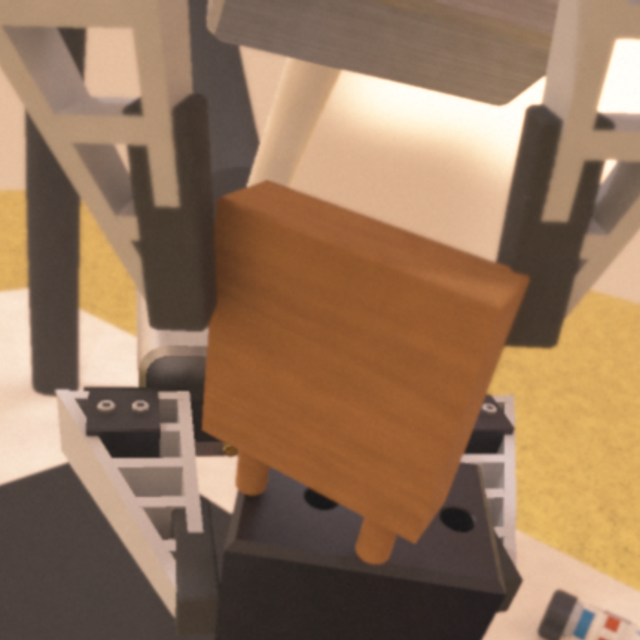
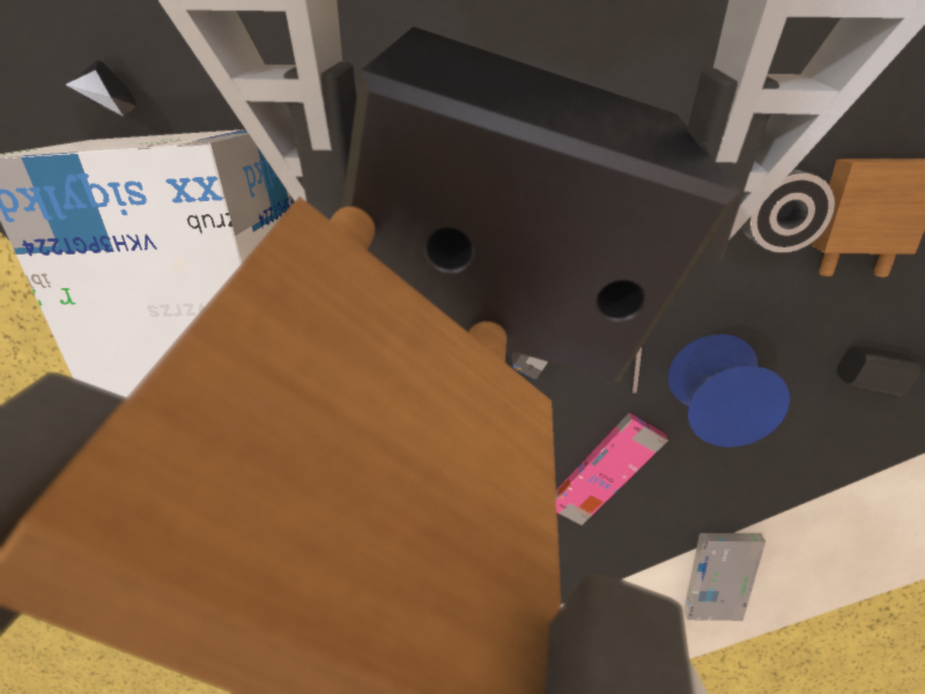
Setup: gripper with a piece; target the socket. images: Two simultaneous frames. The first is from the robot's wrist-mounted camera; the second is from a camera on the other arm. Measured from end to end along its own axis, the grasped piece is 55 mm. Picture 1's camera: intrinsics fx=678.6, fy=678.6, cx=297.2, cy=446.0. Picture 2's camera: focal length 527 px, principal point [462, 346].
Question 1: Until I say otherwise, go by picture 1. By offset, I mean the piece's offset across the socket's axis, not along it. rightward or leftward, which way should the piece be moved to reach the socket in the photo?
rightward
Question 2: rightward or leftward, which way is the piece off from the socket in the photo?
leftward
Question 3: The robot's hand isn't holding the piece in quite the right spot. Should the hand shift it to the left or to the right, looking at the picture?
It should shift it to the right.
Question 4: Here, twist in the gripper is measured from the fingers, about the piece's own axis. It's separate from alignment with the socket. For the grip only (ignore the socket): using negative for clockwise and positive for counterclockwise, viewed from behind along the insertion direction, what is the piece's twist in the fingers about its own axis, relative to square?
-28°
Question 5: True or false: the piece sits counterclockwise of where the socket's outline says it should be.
False.
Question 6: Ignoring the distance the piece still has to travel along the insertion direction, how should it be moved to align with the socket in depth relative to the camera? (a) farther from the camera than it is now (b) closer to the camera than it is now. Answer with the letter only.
a
